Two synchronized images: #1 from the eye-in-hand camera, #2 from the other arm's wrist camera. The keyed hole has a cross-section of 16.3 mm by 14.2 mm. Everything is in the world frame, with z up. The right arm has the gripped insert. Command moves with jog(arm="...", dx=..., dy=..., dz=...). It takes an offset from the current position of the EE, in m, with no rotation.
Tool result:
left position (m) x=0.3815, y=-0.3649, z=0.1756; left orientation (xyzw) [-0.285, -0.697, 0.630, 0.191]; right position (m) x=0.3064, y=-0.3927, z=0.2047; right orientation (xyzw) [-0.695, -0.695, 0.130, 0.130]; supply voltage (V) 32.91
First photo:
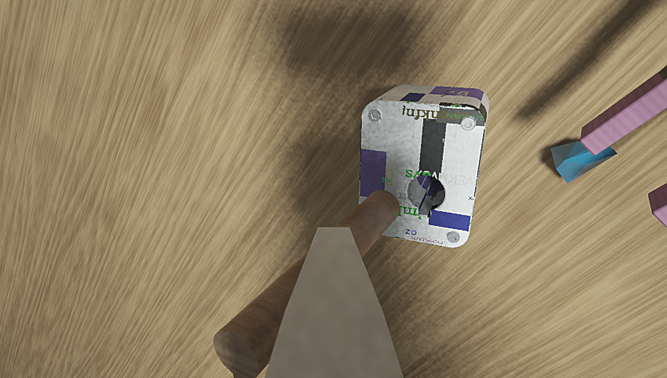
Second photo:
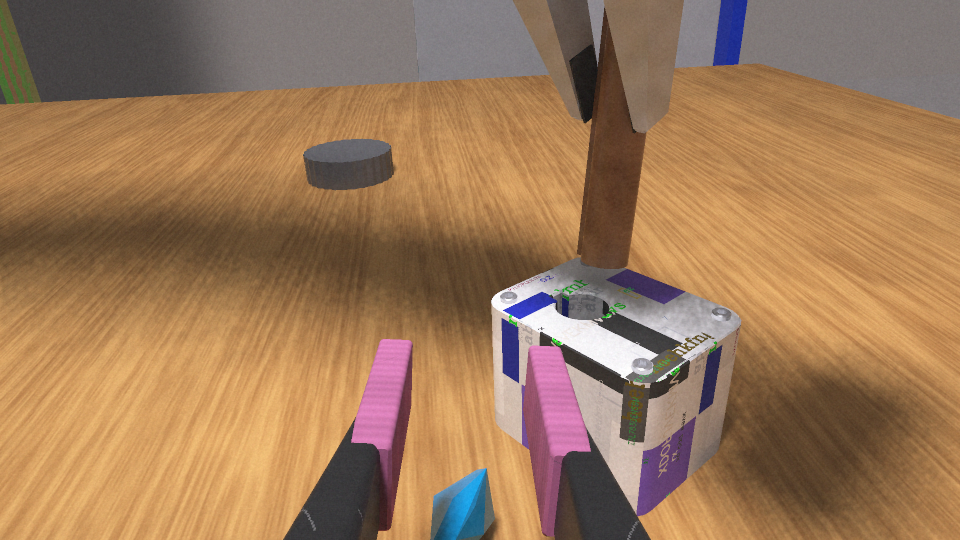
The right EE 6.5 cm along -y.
jog(arm="right", dx=0.0000, dy=-0.0650, dz=0.0000)
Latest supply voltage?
32.91 V
